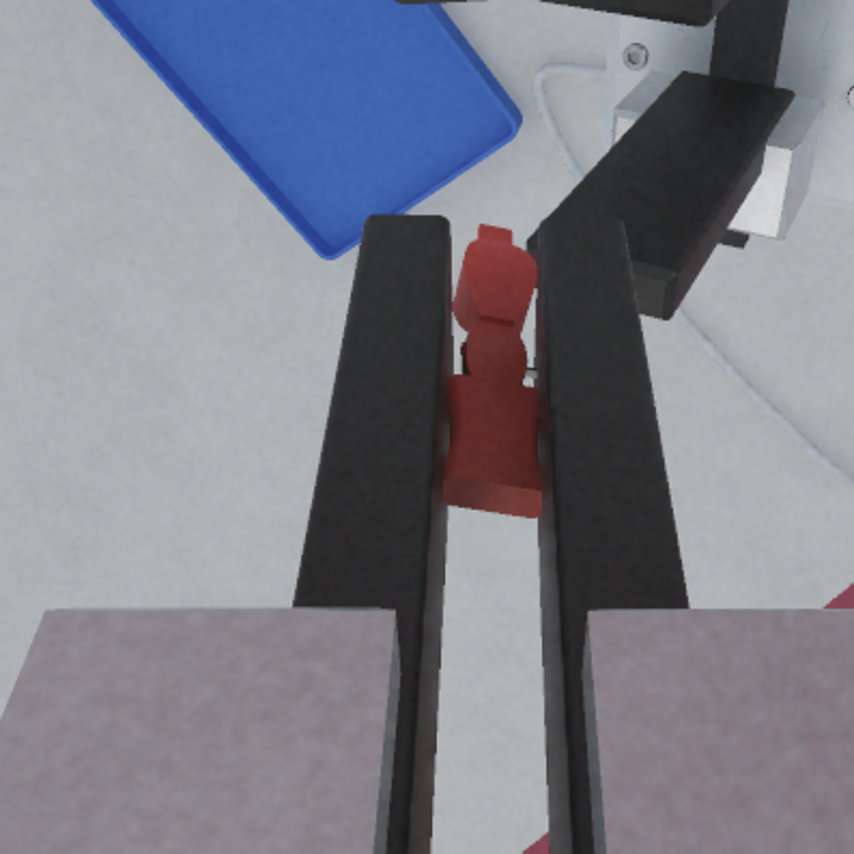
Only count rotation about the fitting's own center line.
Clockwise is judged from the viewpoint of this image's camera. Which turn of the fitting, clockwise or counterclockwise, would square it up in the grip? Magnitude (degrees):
Counterclockwise, 12°
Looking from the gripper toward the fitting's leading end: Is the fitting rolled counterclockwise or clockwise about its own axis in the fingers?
Clockwise
